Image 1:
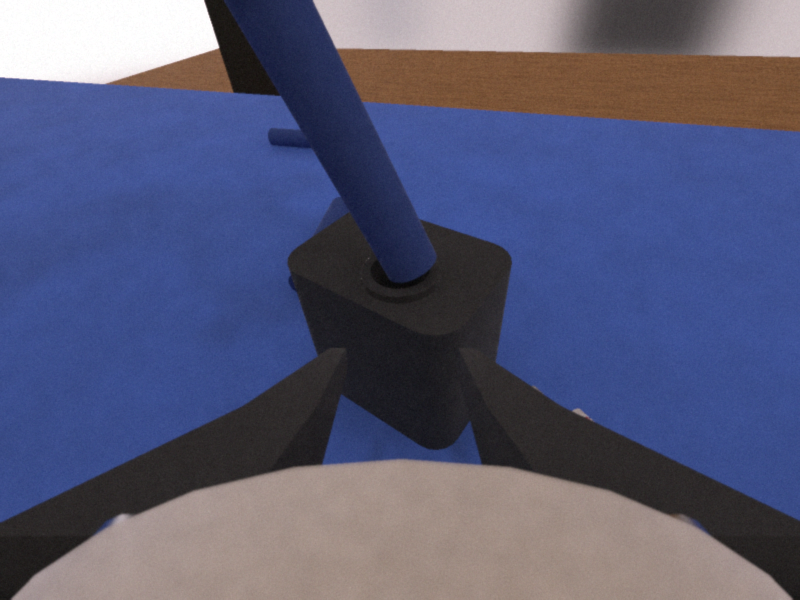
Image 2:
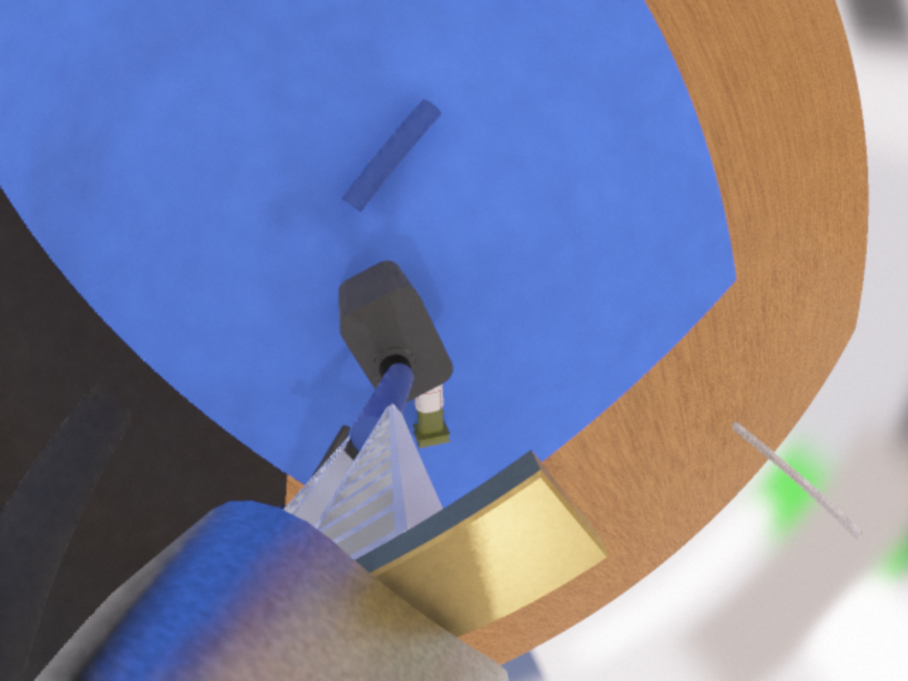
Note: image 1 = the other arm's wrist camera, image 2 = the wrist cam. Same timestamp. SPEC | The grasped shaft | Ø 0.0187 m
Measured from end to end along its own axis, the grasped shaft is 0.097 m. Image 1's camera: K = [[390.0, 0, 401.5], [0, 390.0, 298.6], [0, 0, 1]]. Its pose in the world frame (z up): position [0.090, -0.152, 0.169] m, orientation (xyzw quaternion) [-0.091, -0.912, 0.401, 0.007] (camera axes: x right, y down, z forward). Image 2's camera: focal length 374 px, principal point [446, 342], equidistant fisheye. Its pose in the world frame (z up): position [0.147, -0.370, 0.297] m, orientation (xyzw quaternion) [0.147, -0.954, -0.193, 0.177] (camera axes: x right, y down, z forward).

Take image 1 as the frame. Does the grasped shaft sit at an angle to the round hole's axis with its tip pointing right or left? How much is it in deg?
right, 22 degrees
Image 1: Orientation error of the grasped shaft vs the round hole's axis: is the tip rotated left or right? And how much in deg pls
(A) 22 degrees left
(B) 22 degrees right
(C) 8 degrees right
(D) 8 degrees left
B
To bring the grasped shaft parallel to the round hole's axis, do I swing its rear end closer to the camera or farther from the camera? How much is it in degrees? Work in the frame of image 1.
closer, 7 degrees
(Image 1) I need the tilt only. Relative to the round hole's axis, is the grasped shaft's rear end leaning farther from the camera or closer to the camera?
farther
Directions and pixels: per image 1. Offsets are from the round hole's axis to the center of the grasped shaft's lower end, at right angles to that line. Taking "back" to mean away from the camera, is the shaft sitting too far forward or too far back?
too far forward
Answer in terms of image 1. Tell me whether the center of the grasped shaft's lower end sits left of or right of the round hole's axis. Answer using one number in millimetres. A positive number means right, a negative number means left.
+4.3
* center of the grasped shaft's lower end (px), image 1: [412, 265]
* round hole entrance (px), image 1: [400, 269]
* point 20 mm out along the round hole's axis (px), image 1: [396, 221]
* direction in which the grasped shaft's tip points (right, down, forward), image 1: [0.43, 0.73, 0.54]
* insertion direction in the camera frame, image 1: [0.06, 0.73, 0.68]
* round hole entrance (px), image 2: [394, 368]
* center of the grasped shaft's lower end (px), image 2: [399, 377]
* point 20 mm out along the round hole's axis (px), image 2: [400, 384]
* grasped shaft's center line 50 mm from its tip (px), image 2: [388, 401]
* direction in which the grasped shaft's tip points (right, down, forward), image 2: [0.00, -0.17, 0.99]
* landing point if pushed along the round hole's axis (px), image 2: [398, 374]
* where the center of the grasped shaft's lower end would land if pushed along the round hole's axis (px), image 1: [412, 273]
